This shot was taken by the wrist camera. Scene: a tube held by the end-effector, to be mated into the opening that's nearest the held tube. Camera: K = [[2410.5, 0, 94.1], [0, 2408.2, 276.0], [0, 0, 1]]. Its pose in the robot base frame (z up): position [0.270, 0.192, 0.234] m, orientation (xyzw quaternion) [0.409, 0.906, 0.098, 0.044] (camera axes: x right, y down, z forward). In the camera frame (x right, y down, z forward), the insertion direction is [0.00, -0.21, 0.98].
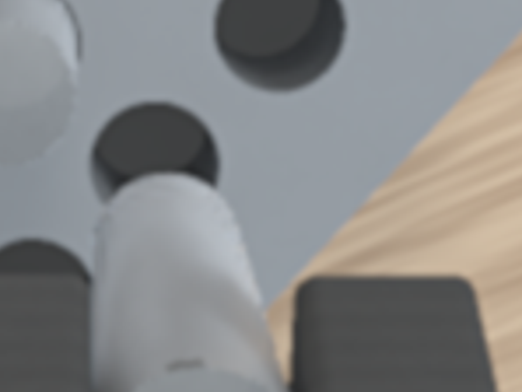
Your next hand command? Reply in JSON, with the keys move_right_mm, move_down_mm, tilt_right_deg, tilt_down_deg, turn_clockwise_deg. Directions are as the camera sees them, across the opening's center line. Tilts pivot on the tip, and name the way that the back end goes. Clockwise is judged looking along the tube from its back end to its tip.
{"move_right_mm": 0.0, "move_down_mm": 0.0, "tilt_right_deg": 0, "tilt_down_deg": 0, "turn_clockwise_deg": 0}
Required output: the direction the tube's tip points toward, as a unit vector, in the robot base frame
[0.00, 0.00, -1.00]
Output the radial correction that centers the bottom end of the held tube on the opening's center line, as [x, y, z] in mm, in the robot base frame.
[0.0, 0.0, 0.0]
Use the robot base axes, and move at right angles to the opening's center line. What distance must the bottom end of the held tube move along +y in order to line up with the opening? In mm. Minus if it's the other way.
0
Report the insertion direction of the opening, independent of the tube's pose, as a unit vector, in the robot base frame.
[0.00, 0.00, -1.00]
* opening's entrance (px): (154, 165)
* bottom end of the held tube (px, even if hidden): (166, 244)
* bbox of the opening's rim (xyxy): [89, 101, 220, 230]
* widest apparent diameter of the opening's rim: 131 px
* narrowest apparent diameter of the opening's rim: 128 px
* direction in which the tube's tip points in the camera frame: [0.00, -0.21, 0.98]
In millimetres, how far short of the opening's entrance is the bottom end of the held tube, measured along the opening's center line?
Hard to tell from nearly end-on: about 24 to 44 mm. A look from the side would help.
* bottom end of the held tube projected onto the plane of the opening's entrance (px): (154, 166)
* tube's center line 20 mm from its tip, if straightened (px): (176, 312)
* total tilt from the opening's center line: 0°
